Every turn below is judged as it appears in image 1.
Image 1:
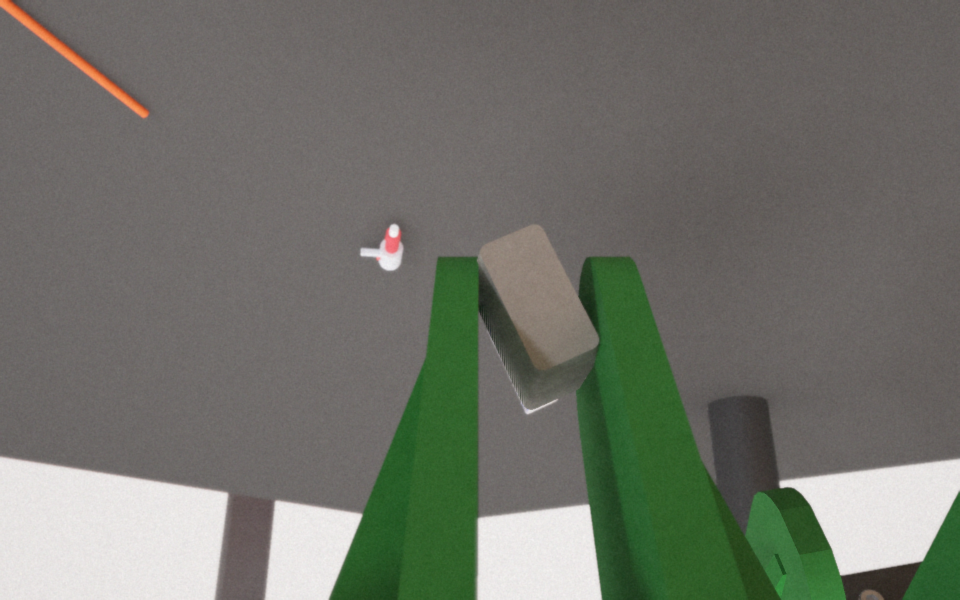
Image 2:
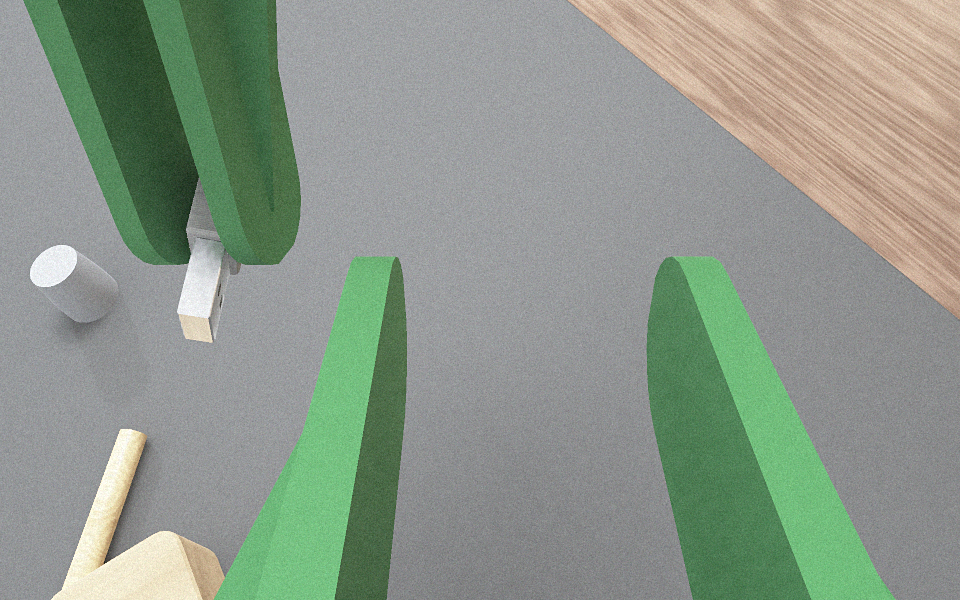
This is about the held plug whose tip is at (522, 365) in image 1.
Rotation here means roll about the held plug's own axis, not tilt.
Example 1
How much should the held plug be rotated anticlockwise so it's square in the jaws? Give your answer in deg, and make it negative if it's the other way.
-24.5
